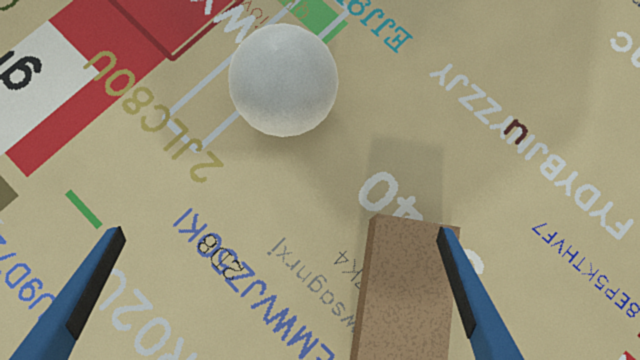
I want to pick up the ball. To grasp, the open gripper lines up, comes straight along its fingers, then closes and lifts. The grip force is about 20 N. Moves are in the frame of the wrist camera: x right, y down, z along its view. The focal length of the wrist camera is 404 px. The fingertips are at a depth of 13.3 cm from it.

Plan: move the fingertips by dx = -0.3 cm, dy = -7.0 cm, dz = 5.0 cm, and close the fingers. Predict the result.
It's held firmly, and lifts cleanly.

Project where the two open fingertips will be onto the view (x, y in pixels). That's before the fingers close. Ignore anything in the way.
[171, 63] and [399, 65]

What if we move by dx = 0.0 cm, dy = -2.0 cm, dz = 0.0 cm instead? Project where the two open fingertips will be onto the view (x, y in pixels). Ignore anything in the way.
[124, 171] and [437, 172]

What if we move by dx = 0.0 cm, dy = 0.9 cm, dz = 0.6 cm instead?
[132, 257] and [432, 257]
